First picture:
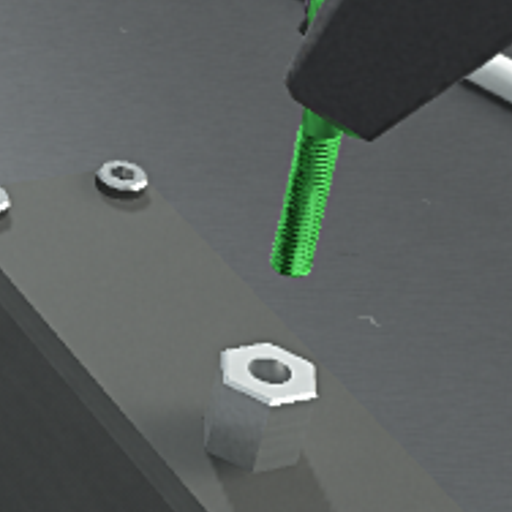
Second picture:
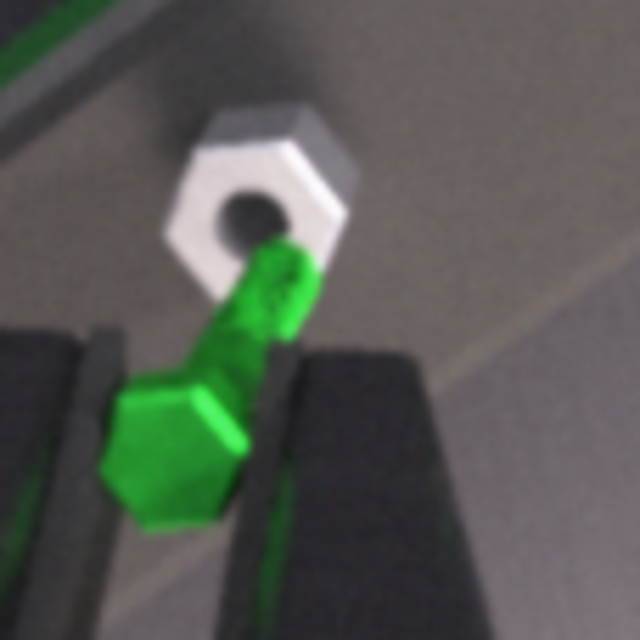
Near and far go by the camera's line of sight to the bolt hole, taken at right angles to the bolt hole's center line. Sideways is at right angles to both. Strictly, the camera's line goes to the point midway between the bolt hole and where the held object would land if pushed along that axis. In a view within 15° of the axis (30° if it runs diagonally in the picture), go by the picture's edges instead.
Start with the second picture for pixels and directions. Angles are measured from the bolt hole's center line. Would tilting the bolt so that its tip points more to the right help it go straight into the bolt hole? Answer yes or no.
no

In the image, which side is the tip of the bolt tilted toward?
Right

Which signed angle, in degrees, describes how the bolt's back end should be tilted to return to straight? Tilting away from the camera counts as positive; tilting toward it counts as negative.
+1.6°

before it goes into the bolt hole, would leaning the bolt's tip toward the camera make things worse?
no

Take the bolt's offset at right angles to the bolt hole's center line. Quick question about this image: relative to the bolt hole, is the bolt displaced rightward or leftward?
It's displaced rightward.

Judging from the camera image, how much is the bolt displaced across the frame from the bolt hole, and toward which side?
3 mm toward the right

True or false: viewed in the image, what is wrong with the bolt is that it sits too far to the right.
True

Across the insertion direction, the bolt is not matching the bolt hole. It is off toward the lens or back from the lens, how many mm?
Toward the lens, 2 mm.
